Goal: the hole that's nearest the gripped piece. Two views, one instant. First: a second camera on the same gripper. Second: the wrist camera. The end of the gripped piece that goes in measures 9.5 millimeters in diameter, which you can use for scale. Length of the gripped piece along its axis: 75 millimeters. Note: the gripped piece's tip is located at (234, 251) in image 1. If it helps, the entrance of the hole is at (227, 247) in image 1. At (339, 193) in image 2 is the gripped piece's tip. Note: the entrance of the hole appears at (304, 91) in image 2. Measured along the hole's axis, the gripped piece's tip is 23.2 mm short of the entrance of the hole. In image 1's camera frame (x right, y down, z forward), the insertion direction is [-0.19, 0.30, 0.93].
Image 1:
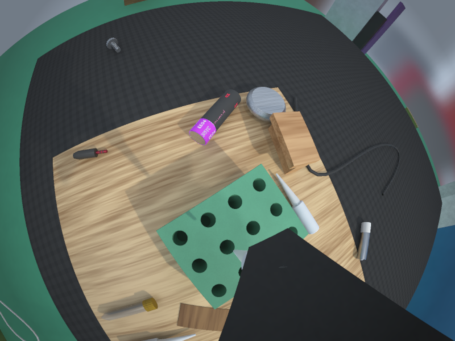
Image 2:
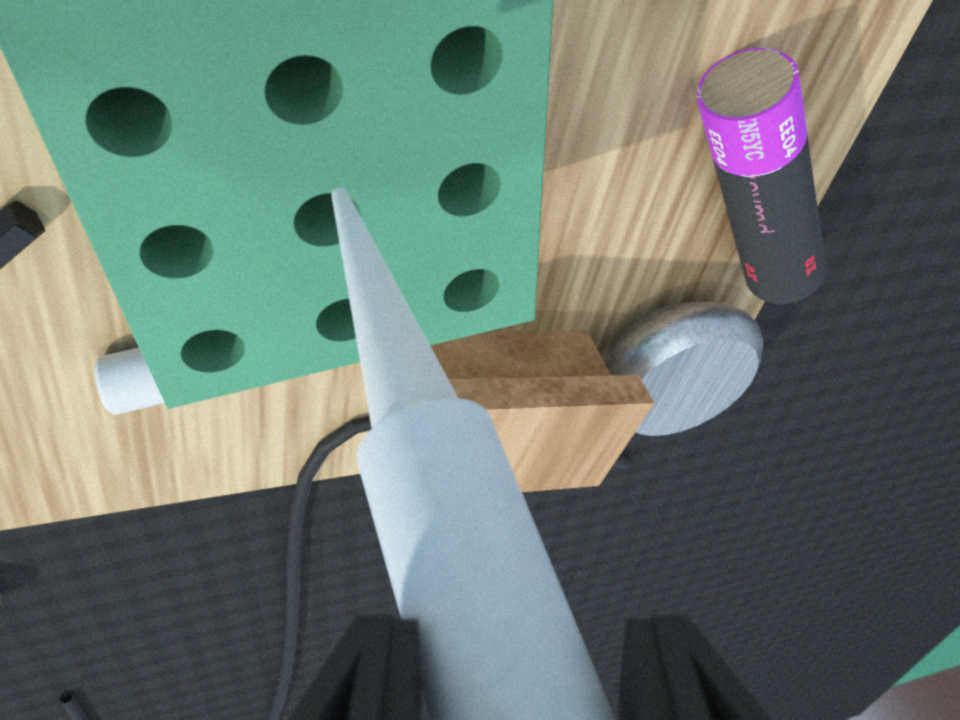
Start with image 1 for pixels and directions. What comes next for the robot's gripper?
It's lined up and straight, so slide it straight in.
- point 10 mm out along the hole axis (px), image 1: (230, 248)
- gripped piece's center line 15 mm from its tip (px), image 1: (241, 254)
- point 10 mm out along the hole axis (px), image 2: (318, 132)
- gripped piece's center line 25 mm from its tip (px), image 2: (389, 338)
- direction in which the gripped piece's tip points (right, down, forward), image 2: [-0.31, -0.73, 0.61]
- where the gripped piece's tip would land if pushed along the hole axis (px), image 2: (304, 91)
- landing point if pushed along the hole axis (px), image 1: (227, 247)
